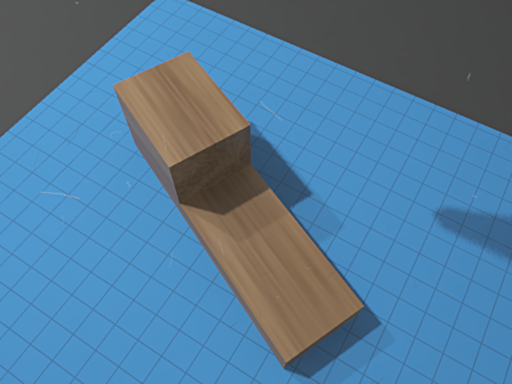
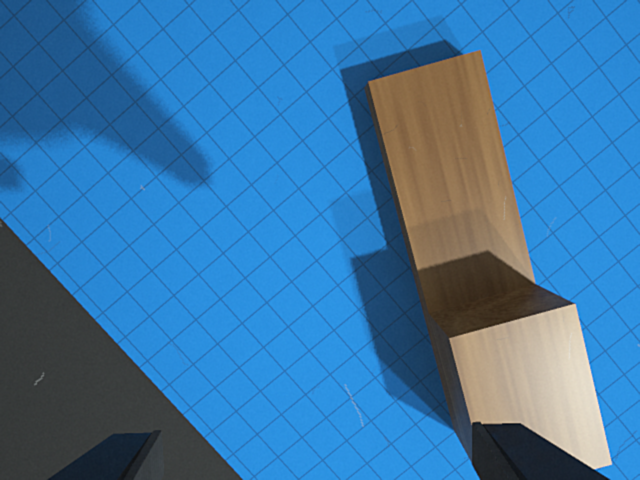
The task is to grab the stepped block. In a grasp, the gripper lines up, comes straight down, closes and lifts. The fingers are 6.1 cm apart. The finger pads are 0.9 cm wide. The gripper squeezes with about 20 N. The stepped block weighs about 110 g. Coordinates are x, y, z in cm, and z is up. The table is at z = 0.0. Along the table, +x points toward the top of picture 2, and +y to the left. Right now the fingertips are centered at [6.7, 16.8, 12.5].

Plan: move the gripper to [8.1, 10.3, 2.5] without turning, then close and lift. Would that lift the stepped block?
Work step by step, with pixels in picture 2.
Open fingertips: [409, 280] and [571, 276]
Their height above the table: 2.5 cm
Way in: clear.
The fingers overlap it by 2.4 cm from their tips.
They only catch its edge, so the first finger pushes it aside.
Answer: No

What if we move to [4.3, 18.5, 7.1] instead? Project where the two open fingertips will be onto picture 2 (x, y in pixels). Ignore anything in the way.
[159, 437] and [362, 432]

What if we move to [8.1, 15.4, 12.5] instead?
[237, 380] and [549, 372]

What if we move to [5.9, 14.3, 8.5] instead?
[298, 405] and [522, 399]

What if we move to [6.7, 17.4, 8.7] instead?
[179, 380] and [409, 374]
